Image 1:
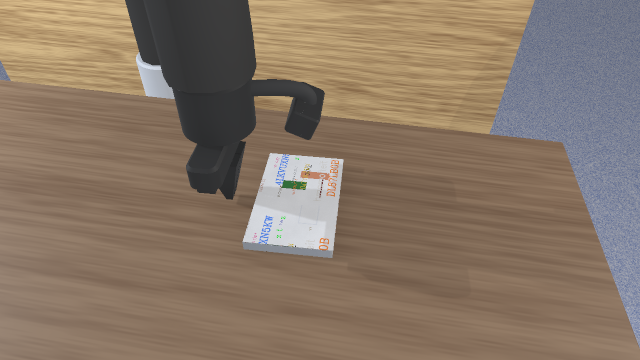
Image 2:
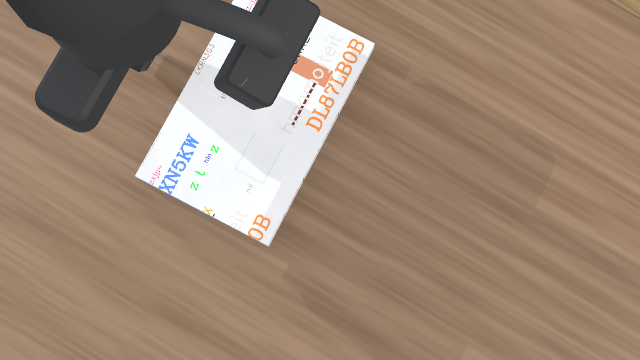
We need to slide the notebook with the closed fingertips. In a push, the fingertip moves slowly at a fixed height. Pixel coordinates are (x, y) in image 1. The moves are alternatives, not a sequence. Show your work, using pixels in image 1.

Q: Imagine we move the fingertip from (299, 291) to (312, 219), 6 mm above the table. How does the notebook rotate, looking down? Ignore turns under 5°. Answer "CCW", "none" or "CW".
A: Center of mass: (298, 200)
Looking along the push, its line passes 18 mm right of the center of mass.
Pushing on the right turns it counterclockwise.
Answer: CCW

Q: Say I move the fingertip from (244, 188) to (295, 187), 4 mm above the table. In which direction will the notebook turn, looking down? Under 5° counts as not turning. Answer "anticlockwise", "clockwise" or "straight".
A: Center of mass: (298, 200)
Looking along the push, its line passes 21 mm left of the center of mass.
Pushing on the left turns it clockwise.
Answer: clockwise

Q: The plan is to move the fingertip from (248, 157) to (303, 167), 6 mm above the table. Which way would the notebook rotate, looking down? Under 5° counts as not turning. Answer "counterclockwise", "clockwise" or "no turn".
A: Center of mass: (298, 200)
Looking along the push, its line passes 50 mm left of the center of mass.
Pushing on the left turns it clockwise.
Answer: clockwise

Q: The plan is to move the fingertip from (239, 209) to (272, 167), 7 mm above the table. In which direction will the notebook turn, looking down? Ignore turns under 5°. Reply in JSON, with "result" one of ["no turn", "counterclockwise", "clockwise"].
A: Center of mass: (298, 200)
Looking along the push, its line passes 47 mm left of the center of mass.
Pushing on the left turns it clockwise.
Answer: {"result": "clockwise"}

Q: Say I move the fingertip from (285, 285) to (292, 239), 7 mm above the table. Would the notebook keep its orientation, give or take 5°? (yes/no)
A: Center of mass: (298, 200)
The line of the push goes through the center of mass.
That leaves almost no lever to turn it.
Answer: yes

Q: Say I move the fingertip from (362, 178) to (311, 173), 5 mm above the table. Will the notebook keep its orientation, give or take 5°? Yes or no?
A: Center of mass: (298, 200)
Looking along the push, its line passes 43 mm right of the center of mass.
Pushing on the right turns it counterclockwise.
Answer: No

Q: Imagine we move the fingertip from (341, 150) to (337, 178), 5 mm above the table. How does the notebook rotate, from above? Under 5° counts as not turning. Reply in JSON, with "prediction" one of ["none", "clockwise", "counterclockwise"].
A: Center of mass: (298, 200)
Looking along the push, its line passes 38 mm left of the center of mass.
Pushing on the left turns it clockwise.
Answer: {"prediction": "clockwise"}

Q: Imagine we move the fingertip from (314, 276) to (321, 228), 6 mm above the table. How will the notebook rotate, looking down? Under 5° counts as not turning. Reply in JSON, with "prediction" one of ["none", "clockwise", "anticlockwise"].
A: Center of mass: (298, 200)
Looking along the push, its line passes 29 mm right of the center of mass.
Pushing on the right turns it counterclockwise.
Answer: {"prediction": "anticlockwise"}
